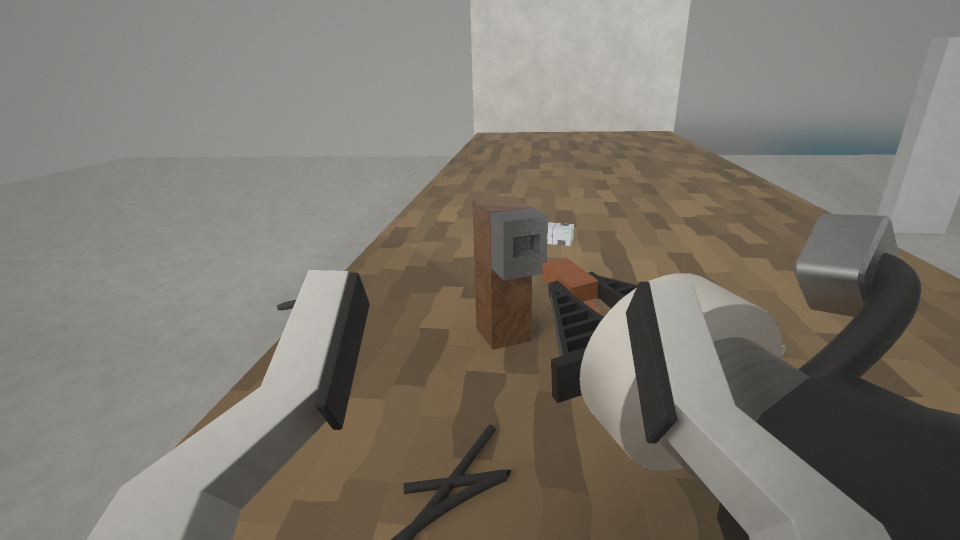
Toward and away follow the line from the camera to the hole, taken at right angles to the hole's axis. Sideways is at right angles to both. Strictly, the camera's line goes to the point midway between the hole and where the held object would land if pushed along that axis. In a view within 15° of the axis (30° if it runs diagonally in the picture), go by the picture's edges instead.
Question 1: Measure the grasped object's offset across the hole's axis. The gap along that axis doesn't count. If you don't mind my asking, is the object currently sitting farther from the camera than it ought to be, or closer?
farther
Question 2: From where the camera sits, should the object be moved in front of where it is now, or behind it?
in front
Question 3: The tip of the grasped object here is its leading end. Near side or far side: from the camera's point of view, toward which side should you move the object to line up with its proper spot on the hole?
Near side
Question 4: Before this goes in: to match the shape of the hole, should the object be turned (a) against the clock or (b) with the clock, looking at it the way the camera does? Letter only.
b
